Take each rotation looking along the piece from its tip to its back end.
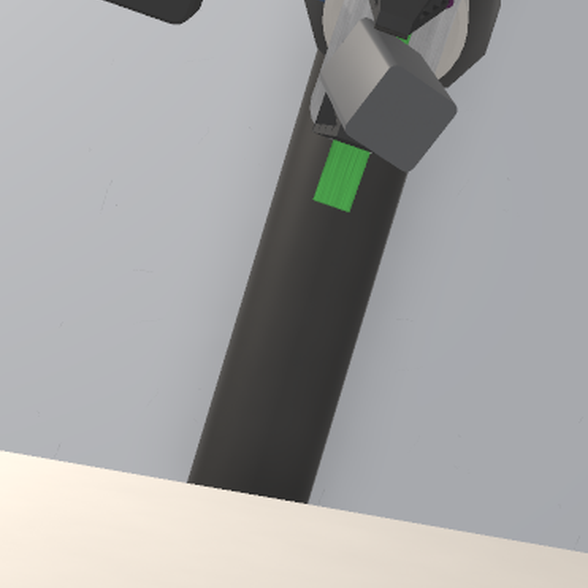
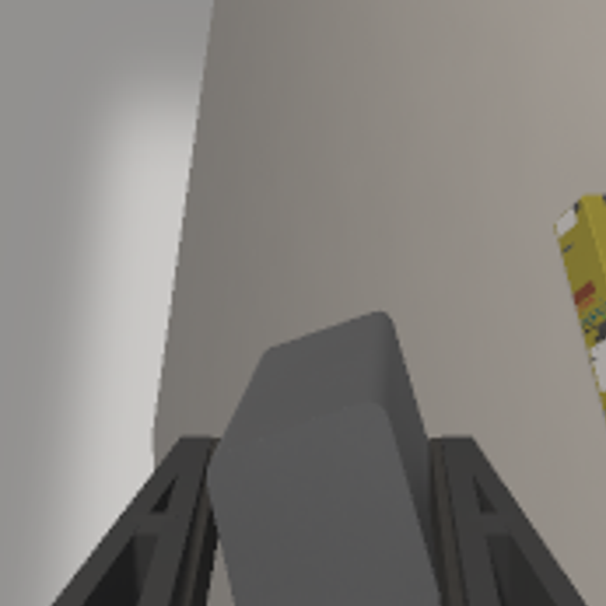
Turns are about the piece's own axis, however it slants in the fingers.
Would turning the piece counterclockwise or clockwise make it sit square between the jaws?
Counterclockwise
